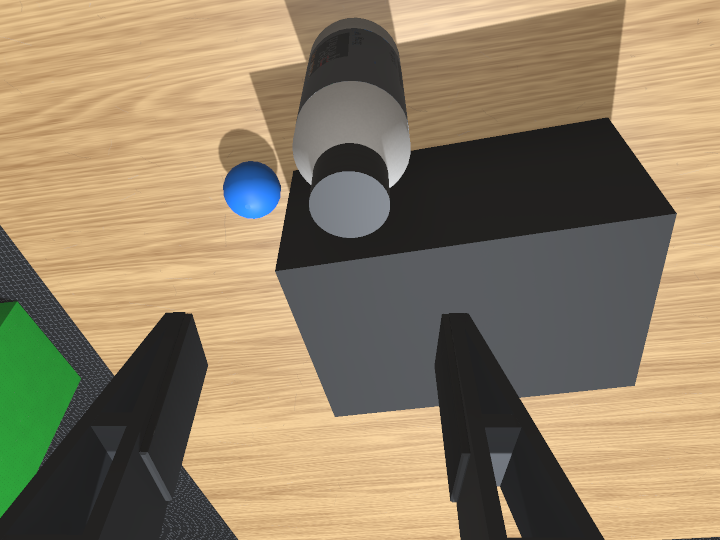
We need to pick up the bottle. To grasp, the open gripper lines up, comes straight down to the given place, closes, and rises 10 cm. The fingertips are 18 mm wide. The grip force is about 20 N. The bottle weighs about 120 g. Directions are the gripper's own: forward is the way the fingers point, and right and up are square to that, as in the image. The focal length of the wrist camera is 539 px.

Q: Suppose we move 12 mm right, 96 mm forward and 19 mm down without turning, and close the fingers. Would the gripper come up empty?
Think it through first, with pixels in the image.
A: Open fingertips: (300, 176) and (440, 177)
Their height above the table: 101 mm
Way in: clear.
The fingers overlap it by 22 mm from their tips.
Width at the pads: 31 mm
Once gripped, the pads press on it about 15° from head-on.
Weight: about 120 g
Center of mass: (352, 113), 3 mm horizontally from the middle of where it's gripped
The pads can hold that.
Answer: No

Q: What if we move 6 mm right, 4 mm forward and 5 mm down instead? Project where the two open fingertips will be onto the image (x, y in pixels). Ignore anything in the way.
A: (234, 339) and (459, 340)

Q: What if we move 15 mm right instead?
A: (269, 339) and (506, 340)

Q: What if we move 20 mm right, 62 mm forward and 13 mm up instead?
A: (307, 149) and (489, 149)

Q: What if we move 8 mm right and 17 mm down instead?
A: (248, 385) and (464, 385)
